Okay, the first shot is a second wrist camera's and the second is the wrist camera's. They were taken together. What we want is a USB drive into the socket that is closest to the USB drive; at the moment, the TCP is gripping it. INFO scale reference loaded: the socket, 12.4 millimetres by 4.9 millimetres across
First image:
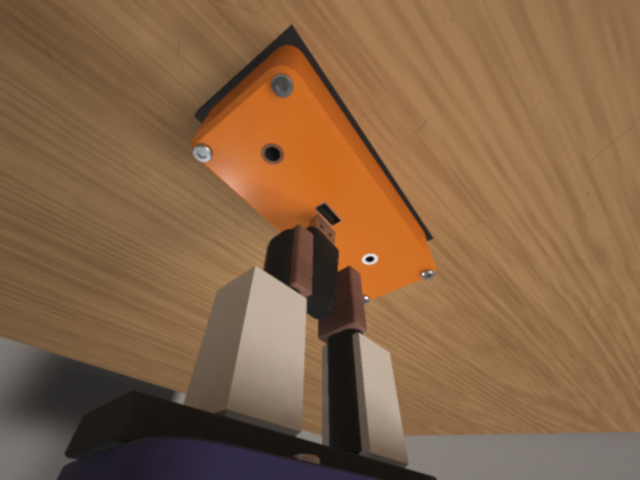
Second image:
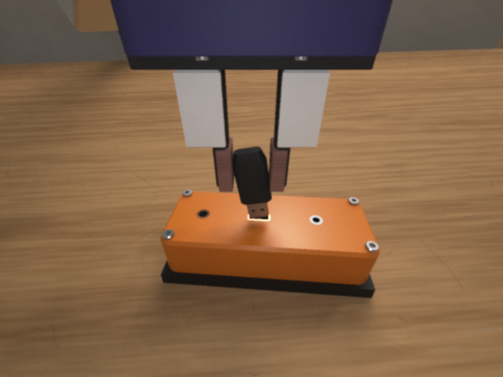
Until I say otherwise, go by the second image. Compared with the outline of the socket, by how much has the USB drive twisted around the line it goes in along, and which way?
Anticlockwise, 4°.
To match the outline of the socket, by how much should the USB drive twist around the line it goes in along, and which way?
Clockwise, 4°.
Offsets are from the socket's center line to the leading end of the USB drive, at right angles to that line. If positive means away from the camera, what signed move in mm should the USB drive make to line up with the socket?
+3 mm
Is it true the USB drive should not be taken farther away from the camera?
No
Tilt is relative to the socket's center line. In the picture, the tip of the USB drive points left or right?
right
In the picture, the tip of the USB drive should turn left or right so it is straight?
left
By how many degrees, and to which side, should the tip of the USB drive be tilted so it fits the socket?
9° to the left
